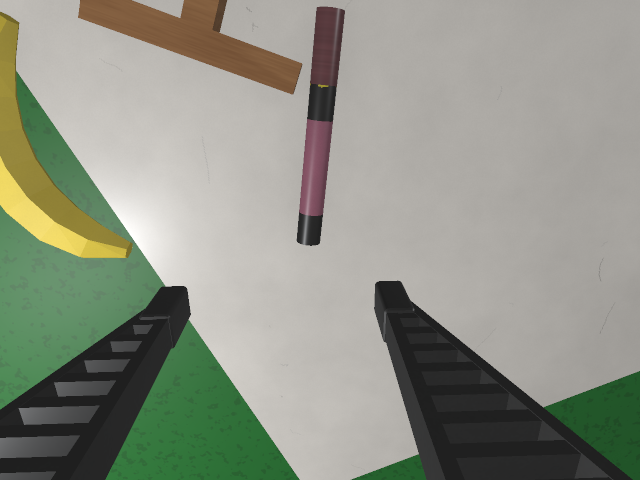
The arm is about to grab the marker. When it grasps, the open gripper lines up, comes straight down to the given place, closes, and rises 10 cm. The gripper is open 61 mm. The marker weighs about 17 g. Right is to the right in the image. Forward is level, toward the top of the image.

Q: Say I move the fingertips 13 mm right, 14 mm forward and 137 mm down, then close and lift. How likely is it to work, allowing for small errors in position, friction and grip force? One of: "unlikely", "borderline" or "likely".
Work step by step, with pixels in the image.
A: Open fingertips: [266, 174] and [363, 172]
Their height above the table: 14 mm
Way in: clear.
The fingers overlap it by 2 mm from their tips.
They meet a corner or a slope.
That's too steep for friction to hold.
Answer: unlikely

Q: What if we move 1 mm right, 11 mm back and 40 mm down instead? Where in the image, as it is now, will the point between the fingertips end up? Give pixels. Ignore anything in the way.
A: [290, 277]

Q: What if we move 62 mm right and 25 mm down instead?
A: [444, 265]

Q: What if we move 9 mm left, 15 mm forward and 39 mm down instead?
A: [264, 220]

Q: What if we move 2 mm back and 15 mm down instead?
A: [284, 283]

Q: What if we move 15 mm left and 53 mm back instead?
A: [246, 425]

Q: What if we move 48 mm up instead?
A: [270, 403]

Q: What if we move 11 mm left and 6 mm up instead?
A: [246, 308]

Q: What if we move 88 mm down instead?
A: [291, 218]
